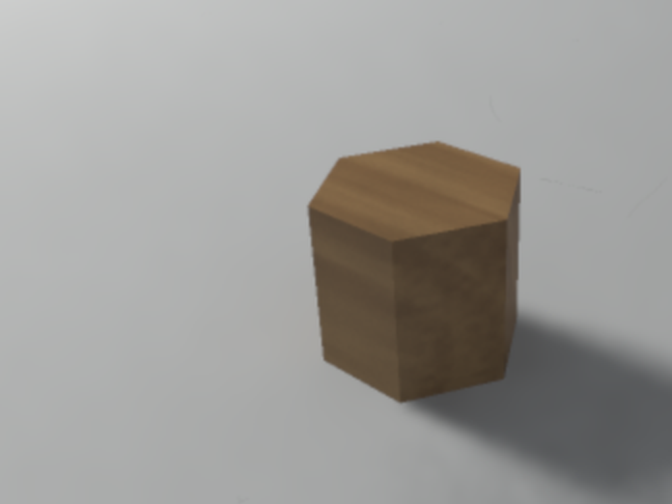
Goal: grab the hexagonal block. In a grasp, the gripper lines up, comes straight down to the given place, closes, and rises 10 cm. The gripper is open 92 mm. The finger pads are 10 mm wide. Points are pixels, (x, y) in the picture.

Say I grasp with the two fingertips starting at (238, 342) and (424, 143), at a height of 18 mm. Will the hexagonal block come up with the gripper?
No.
